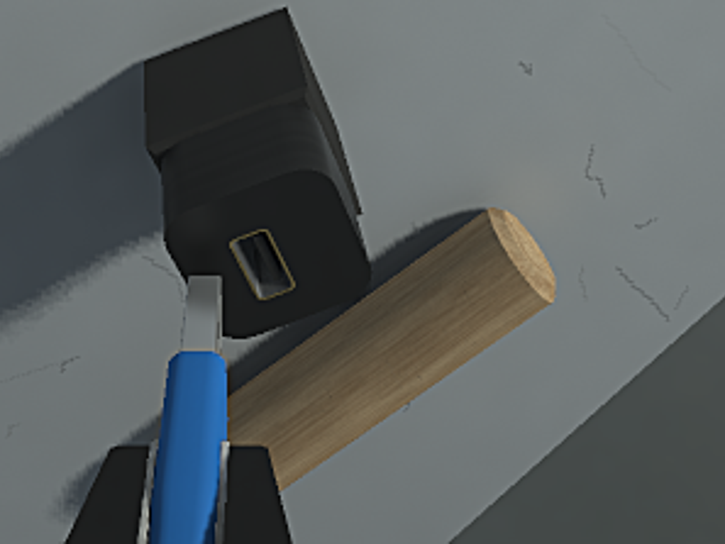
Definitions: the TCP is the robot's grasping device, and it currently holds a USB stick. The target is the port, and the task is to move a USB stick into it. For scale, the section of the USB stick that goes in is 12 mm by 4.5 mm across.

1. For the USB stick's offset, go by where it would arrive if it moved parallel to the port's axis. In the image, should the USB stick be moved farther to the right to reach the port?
Yes
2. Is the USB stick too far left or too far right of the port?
left
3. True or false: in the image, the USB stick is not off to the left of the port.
False
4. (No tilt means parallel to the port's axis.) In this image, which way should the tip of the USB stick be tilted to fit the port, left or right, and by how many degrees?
Left, 8 degrees
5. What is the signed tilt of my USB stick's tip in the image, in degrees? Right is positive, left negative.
8°
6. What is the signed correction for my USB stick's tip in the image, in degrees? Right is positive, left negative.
-8°
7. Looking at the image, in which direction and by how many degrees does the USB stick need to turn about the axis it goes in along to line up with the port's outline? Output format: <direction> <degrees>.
counterclockwise 19
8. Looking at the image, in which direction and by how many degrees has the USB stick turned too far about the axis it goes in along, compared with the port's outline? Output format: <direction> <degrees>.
clockwise 19
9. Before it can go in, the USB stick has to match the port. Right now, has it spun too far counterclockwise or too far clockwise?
clockwise
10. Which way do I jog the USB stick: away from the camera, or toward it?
toward
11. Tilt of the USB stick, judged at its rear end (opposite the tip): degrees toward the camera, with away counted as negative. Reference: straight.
3°
